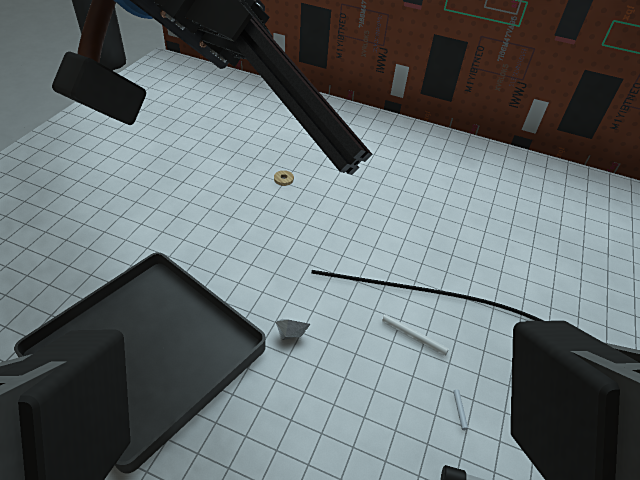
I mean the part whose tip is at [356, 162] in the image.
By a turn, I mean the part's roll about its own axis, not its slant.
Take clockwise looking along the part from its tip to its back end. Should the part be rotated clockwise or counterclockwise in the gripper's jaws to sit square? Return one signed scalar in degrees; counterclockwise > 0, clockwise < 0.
-7.2
